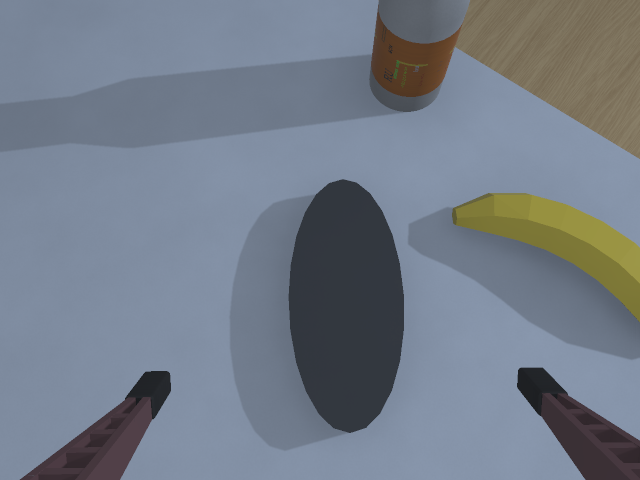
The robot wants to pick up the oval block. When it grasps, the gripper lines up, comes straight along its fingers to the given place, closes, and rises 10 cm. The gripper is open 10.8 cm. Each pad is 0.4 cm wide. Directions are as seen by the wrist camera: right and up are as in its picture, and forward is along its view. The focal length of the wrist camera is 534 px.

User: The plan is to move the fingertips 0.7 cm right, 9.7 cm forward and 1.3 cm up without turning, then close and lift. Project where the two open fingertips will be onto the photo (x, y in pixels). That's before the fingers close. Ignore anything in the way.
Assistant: (239, 303) and (458, 300)

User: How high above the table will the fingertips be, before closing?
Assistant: 1.0 cm

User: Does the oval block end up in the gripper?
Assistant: Yes
